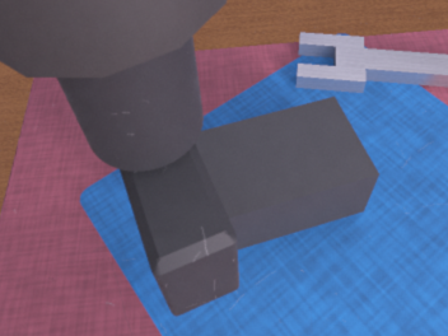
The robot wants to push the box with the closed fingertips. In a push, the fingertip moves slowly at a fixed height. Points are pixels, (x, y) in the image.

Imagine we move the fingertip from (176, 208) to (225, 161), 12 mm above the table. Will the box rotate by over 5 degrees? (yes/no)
yes
